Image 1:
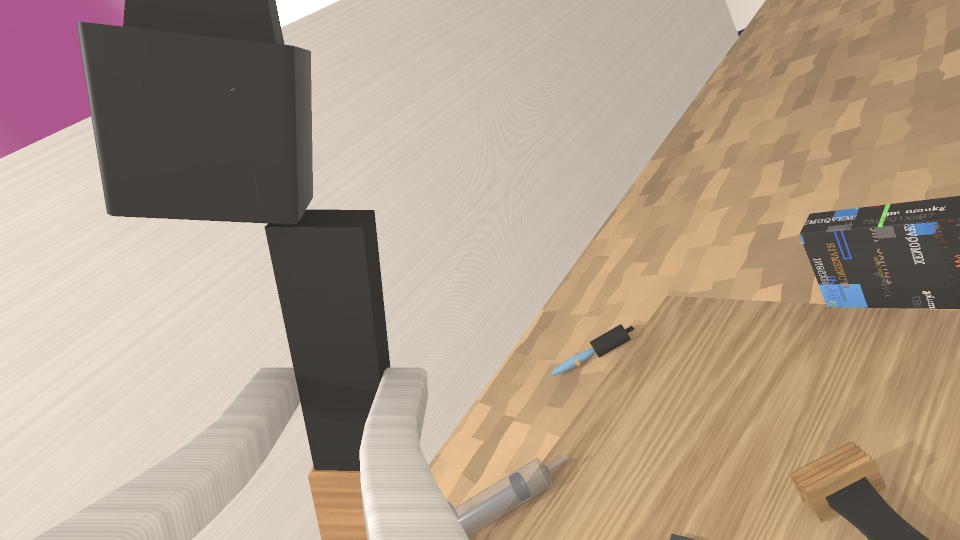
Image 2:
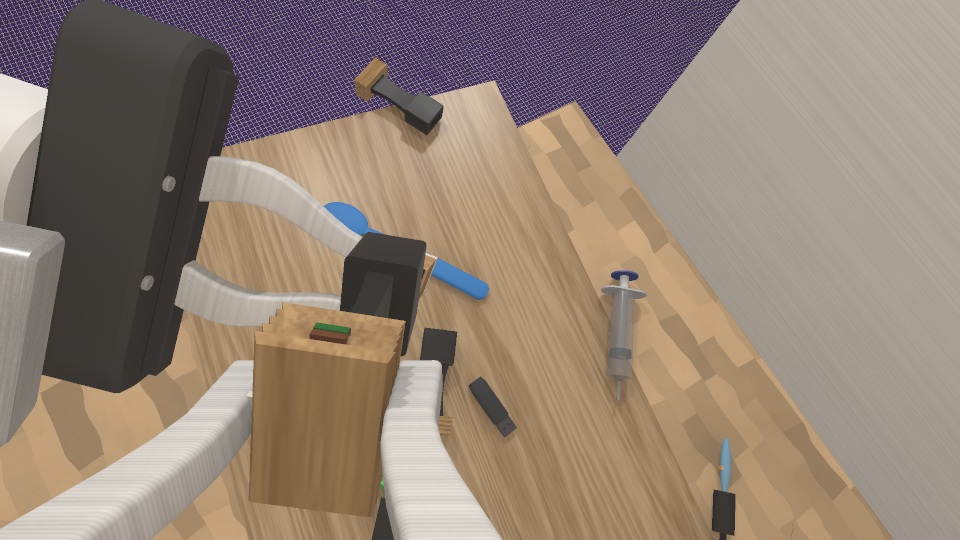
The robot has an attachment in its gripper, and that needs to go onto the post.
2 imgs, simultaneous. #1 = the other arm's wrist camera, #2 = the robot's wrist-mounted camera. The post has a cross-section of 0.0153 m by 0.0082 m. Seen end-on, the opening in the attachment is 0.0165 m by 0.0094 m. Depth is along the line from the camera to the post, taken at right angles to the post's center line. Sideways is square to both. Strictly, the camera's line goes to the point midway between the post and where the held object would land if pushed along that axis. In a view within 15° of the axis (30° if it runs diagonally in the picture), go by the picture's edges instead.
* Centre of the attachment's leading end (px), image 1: (222, 205)
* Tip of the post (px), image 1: (321, 218)
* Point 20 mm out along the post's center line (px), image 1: (302, 86)
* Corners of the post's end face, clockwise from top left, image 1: (264, 226), (284, 209), (374, 209), (362, 227)
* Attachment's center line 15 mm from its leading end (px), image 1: (215, 106)
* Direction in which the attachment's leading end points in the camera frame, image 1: [-0.10, 0.93, 0.35]
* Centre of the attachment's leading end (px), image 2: (391, 276)
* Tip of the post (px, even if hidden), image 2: (378, 320)
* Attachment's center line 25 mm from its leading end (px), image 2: (375, 309)
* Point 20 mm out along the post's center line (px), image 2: (360, 341)
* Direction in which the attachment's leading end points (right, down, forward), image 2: [-0.01, -0.32, 0.95]
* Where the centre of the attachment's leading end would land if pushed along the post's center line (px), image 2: (393, 274)
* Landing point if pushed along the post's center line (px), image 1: (226, 218)

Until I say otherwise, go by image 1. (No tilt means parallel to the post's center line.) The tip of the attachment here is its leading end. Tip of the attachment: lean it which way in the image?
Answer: Right

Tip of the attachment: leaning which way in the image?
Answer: Left

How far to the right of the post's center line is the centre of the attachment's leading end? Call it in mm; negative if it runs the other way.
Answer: -14

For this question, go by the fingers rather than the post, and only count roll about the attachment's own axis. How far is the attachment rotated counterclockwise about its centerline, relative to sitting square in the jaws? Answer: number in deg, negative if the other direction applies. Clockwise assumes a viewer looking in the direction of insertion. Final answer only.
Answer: -10

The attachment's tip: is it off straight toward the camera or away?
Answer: Toward, by 3°.

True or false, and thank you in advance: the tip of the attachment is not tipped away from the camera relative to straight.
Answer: True

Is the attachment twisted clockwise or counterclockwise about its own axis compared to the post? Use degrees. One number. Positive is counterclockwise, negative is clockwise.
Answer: +11

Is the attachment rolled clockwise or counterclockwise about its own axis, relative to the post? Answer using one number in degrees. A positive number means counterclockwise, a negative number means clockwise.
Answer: +11
